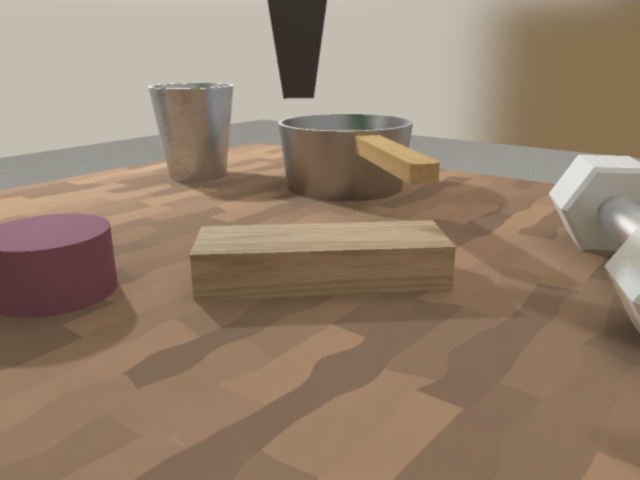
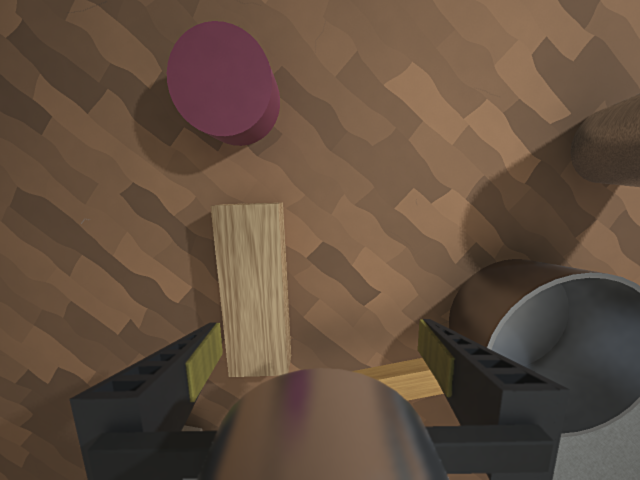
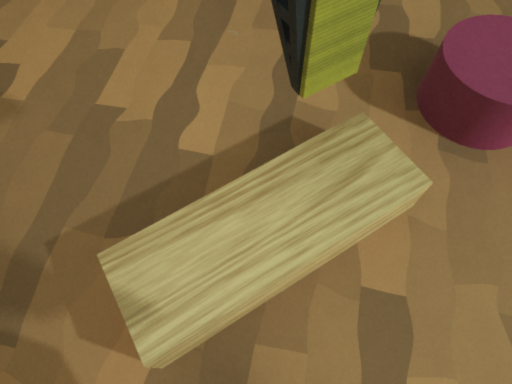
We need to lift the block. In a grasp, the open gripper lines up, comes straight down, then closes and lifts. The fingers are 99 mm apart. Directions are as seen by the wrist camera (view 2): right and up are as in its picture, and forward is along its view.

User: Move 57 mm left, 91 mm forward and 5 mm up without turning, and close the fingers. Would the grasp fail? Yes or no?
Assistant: No

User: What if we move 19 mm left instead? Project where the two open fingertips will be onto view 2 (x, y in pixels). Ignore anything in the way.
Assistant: (183, 338) and (380, 334)

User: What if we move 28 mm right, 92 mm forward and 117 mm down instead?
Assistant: (294, 432) and (409, 430)
